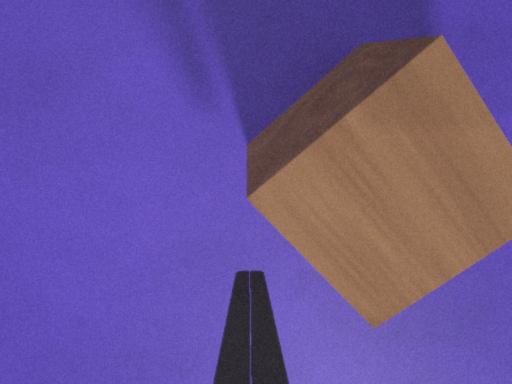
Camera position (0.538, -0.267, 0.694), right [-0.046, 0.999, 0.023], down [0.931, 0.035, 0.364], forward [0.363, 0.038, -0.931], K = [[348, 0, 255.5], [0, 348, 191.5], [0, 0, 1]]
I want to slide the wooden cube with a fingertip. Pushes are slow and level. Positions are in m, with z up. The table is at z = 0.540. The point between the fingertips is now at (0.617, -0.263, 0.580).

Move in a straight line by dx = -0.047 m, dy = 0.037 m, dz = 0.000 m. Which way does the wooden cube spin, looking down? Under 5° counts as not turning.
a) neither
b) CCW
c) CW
c

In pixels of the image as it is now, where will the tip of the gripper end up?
(363, 161)

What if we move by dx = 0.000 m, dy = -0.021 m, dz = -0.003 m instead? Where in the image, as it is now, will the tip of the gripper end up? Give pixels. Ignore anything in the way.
(196, 268)

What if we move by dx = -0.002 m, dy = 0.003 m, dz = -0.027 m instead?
(256, 237)
